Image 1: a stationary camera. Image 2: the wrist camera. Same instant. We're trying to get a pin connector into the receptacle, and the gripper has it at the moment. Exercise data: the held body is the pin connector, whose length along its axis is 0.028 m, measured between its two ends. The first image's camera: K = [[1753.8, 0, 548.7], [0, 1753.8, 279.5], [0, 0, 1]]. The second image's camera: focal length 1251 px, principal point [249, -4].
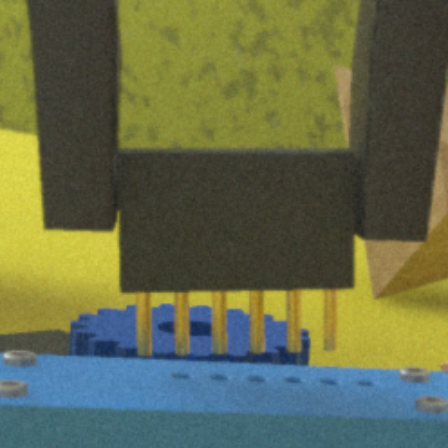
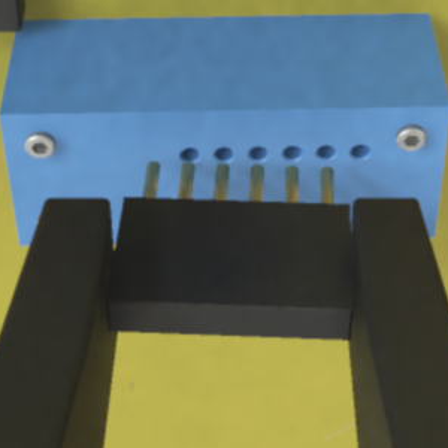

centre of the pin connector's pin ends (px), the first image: [238, 351]
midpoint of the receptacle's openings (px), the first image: [275, 379]
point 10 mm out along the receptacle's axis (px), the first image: [280, 309]
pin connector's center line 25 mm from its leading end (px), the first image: [236, 172]
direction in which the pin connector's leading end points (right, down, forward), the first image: [-0.02, 0.98, 0.19]
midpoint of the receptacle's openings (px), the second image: [275, 154]
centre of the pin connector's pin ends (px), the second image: [240, 168]
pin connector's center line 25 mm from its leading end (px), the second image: [230, 303]
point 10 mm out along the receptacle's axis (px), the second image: [278, 203]
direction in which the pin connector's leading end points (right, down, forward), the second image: [0.04, -0.59, 0.80]
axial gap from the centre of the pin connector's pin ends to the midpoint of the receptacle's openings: 4 mm
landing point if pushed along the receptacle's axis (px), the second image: [239, 151]
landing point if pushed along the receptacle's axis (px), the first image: [236, 376]

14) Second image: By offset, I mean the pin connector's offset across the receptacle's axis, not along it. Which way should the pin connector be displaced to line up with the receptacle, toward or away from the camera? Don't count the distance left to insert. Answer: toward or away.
away

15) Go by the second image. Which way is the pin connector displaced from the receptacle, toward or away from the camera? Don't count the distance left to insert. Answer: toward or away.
toward

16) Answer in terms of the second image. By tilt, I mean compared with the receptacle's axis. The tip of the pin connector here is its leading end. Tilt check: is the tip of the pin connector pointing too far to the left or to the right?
right

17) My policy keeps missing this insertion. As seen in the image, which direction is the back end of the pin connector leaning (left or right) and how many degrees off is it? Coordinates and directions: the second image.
Left, 4 degrees

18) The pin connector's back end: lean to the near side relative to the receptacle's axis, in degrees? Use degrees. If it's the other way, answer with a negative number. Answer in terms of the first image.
0

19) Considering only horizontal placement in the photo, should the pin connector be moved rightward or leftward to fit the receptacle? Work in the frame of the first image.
It should be moved rightward.

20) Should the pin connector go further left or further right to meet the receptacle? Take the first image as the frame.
right
